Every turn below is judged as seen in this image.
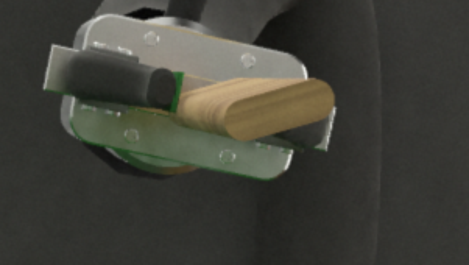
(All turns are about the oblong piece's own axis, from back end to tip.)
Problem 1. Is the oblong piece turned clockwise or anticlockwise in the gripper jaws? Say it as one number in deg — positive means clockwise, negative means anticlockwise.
-28
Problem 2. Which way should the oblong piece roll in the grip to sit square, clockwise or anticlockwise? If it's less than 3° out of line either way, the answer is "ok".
Clockwise
